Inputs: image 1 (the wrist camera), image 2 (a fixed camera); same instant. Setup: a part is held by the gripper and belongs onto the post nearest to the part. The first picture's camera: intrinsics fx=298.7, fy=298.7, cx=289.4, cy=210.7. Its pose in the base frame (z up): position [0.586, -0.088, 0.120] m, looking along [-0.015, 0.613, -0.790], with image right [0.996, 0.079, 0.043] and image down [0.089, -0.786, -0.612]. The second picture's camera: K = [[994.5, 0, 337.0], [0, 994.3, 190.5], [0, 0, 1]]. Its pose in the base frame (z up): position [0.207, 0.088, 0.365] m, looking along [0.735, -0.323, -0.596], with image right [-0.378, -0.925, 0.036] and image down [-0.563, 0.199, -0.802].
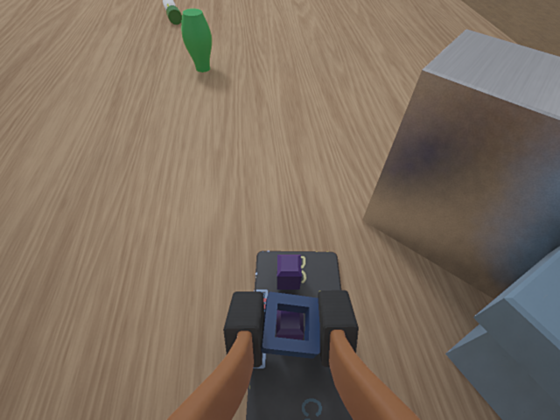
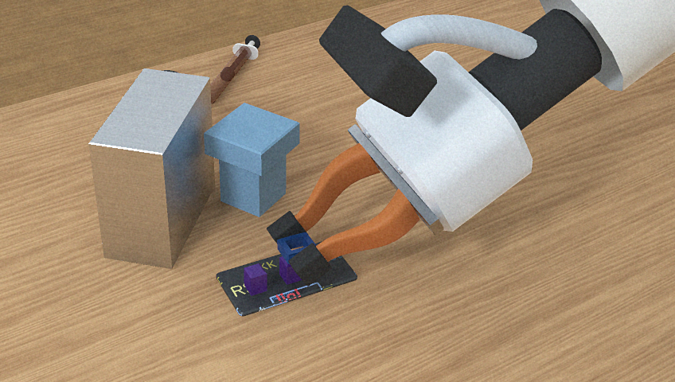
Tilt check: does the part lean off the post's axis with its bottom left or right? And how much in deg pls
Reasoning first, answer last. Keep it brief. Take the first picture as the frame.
Bottom at (289, 327)
10 mm back along its center line: (295, 317)
If it were straight, that would be at (290, 317)
The difference has a component of 4.7 px right
At about 3.36 px/mm, that's 4.7 / 3.36 = 1.4 mm
Its top leans asin(1.4 / 10) = 8° that way, so its bottom points left
Answer: 8° left

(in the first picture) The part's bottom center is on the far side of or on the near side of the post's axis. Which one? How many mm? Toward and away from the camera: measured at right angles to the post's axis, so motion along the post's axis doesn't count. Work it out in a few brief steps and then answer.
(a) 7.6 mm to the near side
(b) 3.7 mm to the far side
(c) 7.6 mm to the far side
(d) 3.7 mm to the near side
The first picture: bottom at (289, 327), post at (290, 318)
The second picture: bottom at (297, 253), post at (291, 257)
Let g be the gap along the axis, d the offset away from the first picture's camera, and s the offset to the right in the first picture
s ≈ 0.0 mm
In the first picture it looks -2.7 mm out along the axis: 0.31 g + 0.95 d = -2.7
In the second picture it looks 2.6 mm out along the axis: 0.76 g - 0.19 d + 0.62 s = 2.6
Solving: g = 2.5 mm, d = -3.7 mm
Answer: d

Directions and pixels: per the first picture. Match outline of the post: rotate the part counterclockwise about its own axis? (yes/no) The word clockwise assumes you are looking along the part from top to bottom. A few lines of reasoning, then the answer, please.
Across its bottom, its midline runs from (263, 324) to (314, 330)
Matched to the post, that would run from (262, 326) to (314, 328)
So it's rolled about 4° clockwise
Answer: yes

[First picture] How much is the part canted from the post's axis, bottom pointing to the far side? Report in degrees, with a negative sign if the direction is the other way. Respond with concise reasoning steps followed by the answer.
Bottom at (289, 327)
10 mm back along its center line: (295, 317)
If it were straight, that would be at (290, 317)
The difference has a component of 0.6 px to the far side
At about 3.37 px/mm, that's 0.6 / 3.37 = 0.2 mm
Its top leans asin(0.2 / 10) = 1° that way, so its bottom points to the near side
Answer: -1

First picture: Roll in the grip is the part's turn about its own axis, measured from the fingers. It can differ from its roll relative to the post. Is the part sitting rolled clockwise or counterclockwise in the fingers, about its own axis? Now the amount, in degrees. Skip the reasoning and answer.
4° clockwise
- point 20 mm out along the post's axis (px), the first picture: (293, 295)
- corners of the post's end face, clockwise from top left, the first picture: (280, 309), (299, 309), (299, 328), (280, 328)
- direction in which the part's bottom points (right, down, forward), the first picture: [-0.18, 0.60, 0.78]
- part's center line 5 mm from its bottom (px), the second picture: (297, 245)
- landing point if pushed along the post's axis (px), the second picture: (297, 256)
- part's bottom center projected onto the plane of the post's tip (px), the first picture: (288, 329)

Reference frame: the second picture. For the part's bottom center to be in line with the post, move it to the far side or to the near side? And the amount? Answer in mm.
1.1 mm to the near side

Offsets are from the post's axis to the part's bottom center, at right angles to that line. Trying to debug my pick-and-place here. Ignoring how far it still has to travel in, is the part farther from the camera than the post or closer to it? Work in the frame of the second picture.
Farther
